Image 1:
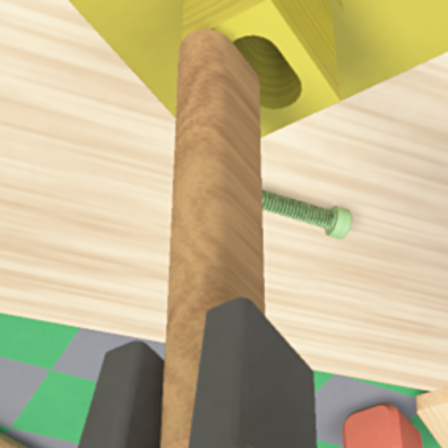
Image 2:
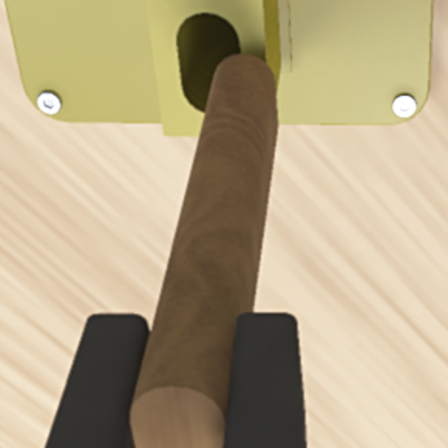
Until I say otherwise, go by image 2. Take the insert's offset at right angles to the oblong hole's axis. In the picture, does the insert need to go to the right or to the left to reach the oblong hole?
It needs to go to the left.
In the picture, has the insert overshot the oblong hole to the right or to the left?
It has overshot to the right.
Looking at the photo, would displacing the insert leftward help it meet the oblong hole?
Yes
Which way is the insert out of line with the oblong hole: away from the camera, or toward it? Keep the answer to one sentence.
It is out of line away from the camera.
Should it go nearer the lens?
Yes
